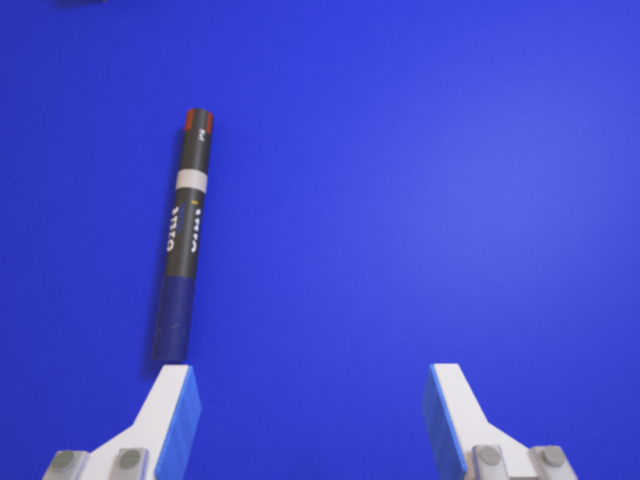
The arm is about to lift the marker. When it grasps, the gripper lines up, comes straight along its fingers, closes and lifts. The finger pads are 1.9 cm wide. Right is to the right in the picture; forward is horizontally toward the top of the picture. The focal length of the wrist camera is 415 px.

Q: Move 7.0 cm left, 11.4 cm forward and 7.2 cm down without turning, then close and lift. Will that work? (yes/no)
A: yes

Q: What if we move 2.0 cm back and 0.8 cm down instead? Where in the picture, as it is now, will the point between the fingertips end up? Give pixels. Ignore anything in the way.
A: (311, 453)

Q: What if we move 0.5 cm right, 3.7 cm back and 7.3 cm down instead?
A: (323, 472)

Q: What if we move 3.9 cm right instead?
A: (437, 386)

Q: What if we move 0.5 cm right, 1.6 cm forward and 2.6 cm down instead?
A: (325, 340)
